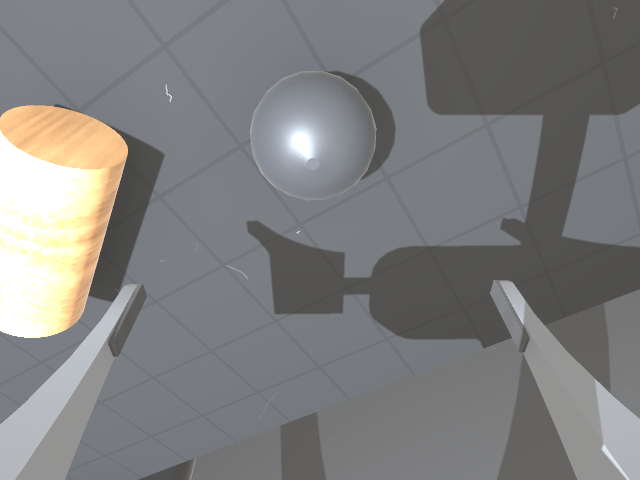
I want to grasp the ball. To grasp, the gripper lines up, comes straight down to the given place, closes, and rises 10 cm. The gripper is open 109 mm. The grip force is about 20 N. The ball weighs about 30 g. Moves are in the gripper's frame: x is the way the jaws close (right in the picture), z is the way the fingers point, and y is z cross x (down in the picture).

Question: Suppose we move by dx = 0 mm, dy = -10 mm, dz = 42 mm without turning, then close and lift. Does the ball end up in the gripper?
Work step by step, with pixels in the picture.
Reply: Open fingertips: [174, 197] and [459, 195]
Their height above the table: 29 mm
Way in: clear.
The fingers overlap it by 7 mm from their tips.
They meet a corner or a slope.
That's too steep for friction to hold.
Answer: No.

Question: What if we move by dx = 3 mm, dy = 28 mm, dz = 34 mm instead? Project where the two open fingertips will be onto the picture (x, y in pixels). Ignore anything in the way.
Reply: [194, 286] and [455, 283]

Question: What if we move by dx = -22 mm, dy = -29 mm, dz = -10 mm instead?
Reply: [20, 229] and [444, 225]

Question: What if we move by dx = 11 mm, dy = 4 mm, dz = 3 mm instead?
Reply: [185, 292] and [519, 288]

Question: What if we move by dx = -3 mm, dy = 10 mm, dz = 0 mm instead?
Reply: [142, 313] and [474, 310]

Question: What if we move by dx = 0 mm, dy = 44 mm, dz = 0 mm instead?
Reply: [173, 379] and [465, 376]

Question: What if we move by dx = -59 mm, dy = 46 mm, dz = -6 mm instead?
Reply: [6, 398] and [307, 395]

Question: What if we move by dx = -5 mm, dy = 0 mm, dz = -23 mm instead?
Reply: [100, 344] and [501, 340]
